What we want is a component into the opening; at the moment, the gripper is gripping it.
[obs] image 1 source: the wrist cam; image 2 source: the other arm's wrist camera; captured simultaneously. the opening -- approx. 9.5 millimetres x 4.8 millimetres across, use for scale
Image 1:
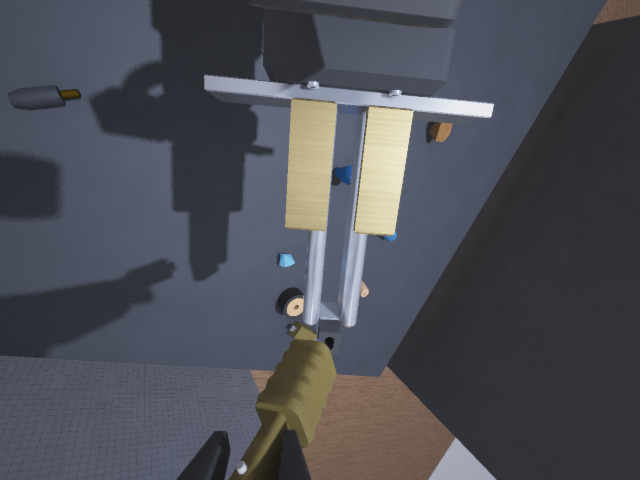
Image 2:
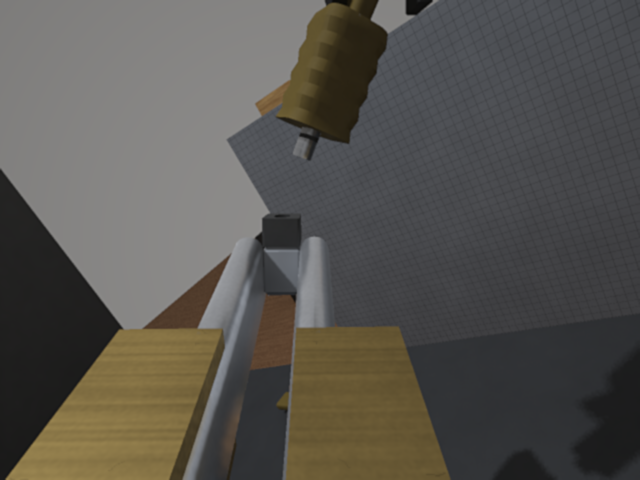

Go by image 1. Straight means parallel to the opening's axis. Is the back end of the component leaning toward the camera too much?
Yes
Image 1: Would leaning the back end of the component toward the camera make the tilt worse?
Yes
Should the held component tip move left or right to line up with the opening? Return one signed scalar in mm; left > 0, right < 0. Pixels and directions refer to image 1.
-4.5
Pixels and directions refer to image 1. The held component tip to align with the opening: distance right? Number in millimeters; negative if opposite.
4.5
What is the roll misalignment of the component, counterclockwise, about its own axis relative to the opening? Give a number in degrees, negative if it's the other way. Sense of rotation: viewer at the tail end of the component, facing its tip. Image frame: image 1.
21
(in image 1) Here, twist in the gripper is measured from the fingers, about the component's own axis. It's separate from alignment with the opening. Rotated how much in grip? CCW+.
+15°
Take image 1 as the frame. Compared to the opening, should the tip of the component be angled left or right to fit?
Left.
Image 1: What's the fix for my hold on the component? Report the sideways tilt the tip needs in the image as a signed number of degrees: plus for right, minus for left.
-21°
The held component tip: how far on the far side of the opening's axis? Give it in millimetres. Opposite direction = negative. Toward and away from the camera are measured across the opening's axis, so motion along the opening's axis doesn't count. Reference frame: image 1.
-18.5
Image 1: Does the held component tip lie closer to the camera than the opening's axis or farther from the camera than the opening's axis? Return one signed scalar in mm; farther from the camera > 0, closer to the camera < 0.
-18.5
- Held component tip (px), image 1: (319, 346)
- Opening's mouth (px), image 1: (329, 343)
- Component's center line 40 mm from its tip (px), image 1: (273, 442)
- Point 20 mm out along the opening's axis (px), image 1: (331, 379)
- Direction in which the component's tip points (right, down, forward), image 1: [0.34, -0.40, 0.85]
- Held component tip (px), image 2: (301, 157)
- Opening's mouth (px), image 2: (282, 215)
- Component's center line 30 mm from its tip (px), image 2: (343, 44)
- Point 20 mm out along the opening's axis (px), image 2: (281, 151)
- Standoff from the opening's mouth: 17.2 mm
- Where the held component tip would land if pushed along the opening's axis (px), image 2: (302, 222)
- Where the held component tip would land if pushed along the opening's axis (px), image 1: (318, 316)
